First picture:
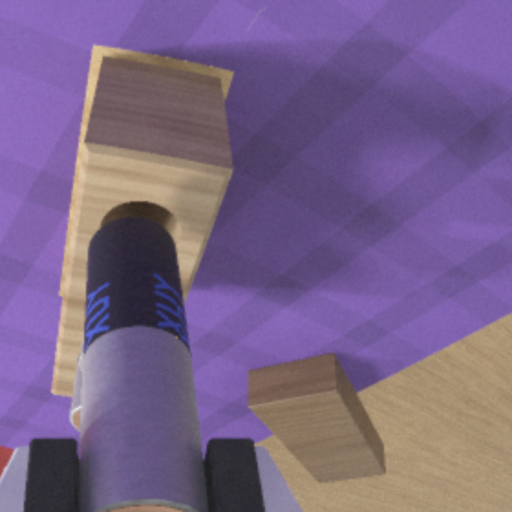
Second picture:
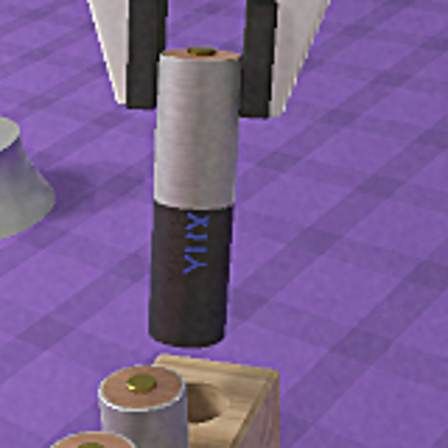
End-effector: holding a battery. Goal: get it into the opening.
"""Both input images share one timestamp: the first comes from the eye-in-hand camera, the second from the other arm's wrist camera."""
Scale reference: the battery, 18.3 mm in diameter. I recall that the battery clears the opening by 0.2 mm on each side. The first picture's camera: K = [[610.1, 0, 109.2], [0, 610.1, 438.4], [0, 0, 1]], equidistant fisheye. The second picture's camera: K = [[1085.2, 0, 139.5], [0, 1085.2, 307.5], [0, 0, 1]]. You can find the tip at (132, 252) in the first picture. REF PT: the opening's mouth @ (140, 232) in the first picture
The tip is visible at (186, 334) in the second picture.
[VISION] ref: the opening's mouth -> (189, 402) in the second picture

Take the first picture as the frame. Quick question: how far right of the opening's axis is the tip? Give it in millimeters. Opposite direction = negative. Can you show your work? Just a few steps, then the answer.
Tip at (132, 252), opening at (140, 232)
Gap along the axis ≈ 14.6 mm
Pushed straight in, it lands at (135, 209)
Its miss has a component of 6.5 px left
Scale that way ≈ 4.43 px/mm
Offset = 6.5 / 4.43 = 1.5 mm
So: -1.5
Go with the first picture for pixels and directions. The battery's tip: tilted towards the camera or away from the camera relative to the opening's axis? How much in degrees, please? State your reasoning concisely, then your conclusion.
Tip at (132, 252)
50 mm back along its center line: (140, 448)
If it were straight, that would be at (114, 469)
The difference has a component of 20.2 px towards the camera
At about 3.05 px/mm, that's 20.2 / 3.05 = 6.6 mm
Its back end leans asin(6.6 / 50) = 8° that way, so its tip points away from the camera
So: away, 8°
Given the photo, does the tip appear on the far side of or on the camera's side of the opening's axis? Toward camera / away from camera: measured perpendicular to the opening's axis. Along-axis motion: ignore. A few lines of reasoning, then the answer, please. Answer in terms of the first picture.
The first picture: tip at (132, 252), opening at (140, 232)
The second picture: tip at (186, 334), opening at (189, 402)
Let g be the gap along the axis, d the offset away from the first picture's camera, and s the offset to the right in the first picture
s ≈ -1.5 mm
In the first picture it looks 4.4 mm out along the axis: 0.65 g + 0.76 d + 0.01 s = 4.4
In the second picture it looks 16.0 mm out along the axis: 0.84 g - 0.52 d - 0.13 s = 16.0
Solving: g = 14.7 mm, d = -6.7 mm
So: camera's side
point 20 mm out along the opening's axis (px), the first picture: (136, 294)
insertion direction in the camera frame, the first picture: [0.08, -0.86, 0.50]
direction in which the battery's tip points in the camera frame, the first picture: [0.00, -0.79, 0.61]
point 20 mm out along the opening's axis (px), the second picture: (184, 328)
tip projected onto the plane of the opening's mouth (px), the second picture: (189, 387)
